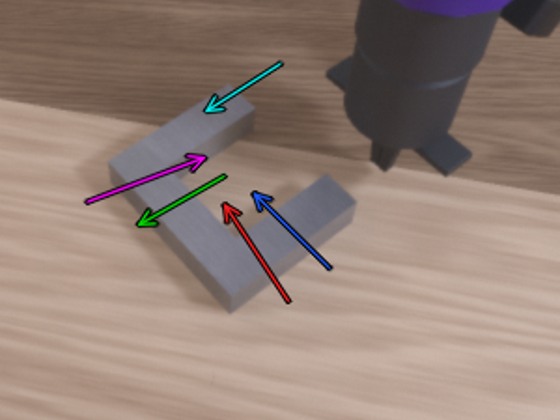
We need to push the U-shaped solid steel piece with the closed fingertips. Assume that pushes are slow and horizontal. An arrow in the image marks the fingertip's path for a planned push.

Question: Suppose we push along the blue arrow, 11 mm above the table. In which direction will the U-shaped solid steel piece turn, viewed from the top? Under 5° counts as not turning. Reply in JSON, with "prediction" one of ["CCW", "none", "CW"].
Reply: {"prediction": "CCW"}
